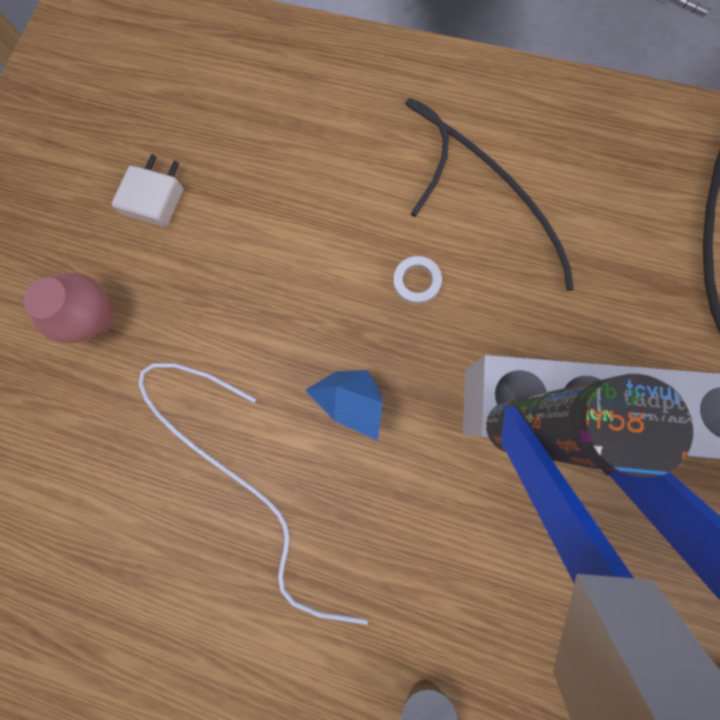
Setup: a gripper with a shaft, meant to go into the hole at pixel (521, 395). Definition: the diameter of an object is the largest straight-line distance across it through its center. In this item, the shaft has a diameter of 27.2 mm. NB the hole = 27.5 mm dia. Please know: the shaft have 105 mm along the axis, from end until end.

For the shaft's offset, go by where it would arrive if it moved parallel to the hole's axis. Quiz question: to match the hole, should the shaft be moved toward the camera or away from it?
Away from it

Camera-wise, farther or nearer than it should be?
Nearer

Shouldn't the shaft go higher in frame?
Yes

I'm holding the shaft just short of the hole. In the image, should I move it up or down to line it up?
up

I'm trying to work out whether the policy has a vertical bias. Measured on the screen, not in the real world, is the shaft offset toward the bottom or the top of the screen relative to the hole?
Bottom
